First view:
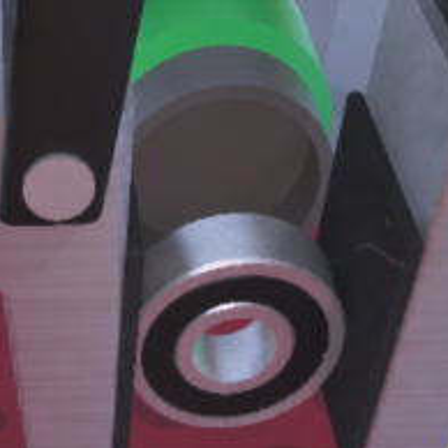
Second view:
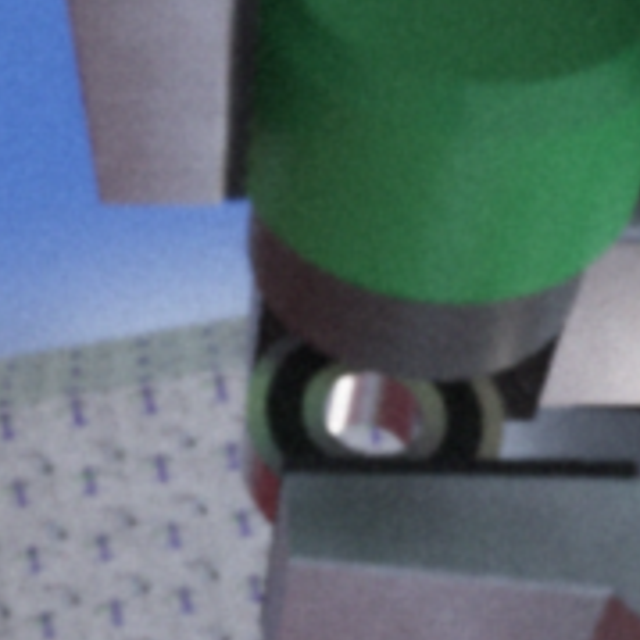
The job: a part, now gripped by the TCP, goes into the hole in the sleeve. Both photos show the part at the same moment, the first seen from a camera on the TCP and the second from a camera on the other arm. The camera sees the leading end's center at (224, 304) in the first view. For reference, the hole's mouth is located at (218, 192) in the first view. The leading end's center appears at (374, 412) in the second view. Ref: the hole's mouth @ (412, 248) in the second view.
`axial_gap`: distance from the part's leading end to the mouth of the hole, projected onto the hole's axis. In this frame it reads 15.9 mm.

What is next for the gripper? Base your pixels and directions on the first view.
Move the part 1.6 mm right. Then guide it straight in.
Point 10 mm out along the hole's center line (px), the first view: (232, 256)
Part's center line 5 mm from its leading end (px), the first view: (232, 341)
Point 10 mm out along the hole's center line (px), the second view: (392, 345)
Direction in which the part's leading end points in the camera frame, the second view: [0.02, -0.64, -0.76]
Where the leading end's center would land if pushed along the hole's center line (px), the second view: (404, 264)
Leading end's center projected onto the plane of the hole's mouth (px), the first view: (202, 199)
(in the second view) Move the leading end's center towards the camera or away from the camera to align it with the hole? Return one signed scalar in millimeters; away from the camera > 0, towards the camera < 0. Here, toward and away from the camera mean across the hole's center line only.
1.5
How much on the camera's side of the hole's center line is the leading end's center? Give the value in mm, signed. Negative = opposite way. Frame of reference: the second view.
1.5
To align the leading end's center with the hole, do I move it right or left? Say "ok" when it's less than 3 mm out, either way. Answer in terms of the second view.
ok
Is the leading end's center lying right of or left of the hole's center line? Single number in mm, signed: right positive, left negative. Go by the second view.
-0.3
